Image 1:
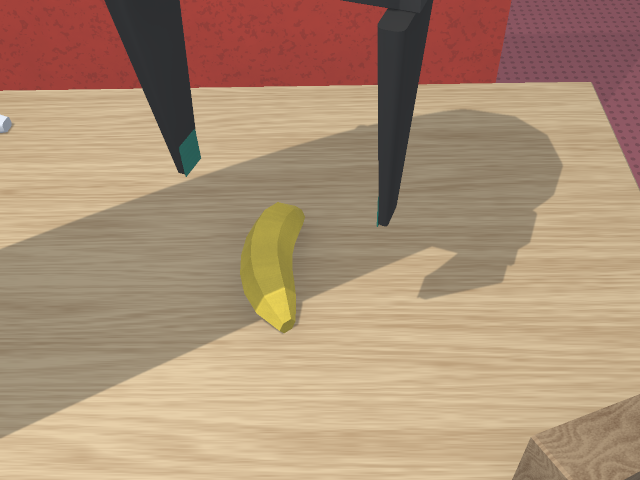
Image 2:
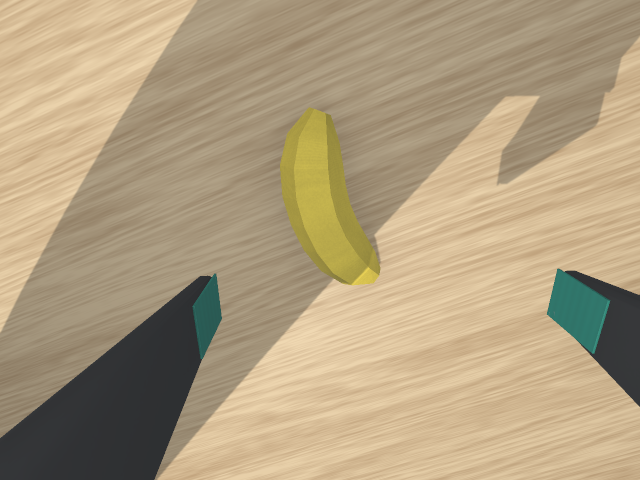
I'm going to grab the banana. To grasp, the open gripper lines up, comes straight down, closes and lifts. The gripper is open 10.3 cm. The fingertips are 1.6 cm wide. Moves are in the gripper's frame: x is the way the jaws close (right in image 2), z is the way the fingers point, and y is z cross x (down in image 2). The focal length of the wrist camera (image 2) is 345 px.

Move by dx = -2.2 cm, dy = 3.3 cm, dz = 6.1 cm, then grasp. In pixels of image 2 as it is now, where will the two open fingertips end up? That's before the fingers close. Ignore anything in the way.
(215, 296) and (417, 293)

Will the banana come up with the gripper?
No
